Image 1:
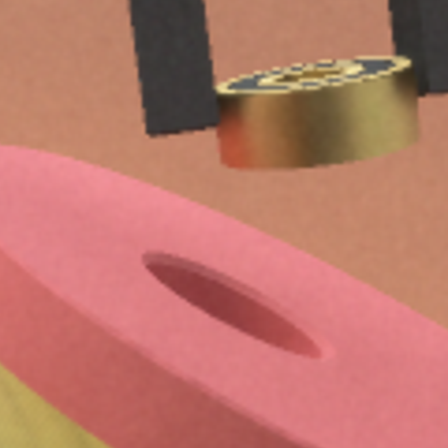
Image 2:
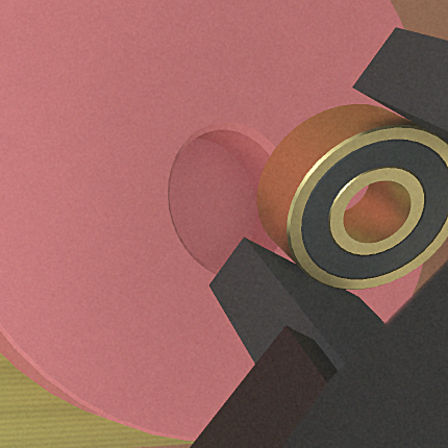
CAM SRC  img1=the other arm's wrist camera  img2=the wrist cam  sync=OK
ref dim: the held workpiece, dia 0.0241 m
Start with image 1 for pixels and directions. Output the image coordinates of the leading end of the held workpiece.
x=318, y=148

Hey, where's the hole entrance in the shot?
x=237, y=303

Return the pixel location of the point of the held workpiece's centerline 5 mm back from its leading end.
x=314, y=108

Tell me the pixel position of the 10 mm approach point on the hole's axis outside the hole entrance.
x=274, y=234

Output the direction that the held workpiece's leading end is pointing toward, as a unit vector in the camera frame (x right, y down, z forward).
[0.16, 0.96, 0.22]

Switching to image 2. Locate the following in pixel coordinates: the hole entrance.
x=234, y=199

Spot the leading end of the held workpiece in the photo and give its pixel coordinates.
x=338, y=184

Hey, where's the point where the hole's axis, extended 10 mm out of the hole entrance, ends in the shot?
x=277, y=192

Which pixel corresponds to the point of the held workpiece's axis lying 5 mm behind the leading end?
x=358, y=199

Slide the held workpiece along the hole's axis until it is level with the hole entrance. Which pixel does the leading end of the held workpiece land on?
x=234, y=201

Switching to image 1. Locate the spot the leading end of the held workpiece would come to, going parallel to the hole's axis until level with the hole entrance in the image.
x=235, y=302

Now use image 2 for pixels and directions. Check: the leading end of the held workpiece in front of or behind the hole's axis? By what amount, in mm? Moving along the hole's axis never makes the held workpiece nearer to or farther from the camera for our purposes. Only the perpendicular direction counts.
in front, 0.1 mm

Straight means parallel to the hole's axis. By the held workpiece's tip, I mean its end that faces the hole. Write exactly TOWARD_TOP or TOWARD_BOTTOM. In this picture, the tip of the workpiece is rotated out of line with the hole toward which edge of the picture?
TOWARD_TOP

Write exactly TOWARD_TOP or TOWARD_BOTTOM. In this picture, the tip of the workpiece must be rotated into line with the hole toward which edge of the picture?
TOWARD_BOTTOM

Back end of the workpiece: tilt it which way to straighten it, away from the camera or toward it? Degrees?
Away from the camera, 19°

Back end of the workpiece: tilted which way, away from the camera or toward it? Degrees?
Toward the camera, 19°
